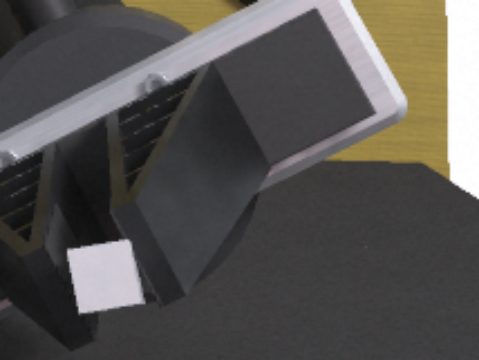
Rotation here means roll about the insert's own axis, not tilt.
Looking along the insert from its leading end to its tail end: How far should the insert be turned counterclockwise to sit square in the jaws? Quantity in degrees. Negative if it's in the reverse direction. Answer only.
16
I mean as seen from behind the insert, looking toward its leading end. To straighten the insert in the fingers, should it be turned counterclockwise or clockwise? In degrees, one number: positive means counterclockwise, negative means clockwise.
-16
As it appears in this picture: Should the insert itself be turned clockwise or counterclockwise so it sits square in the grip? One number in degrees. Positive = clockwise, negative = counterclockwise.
-16
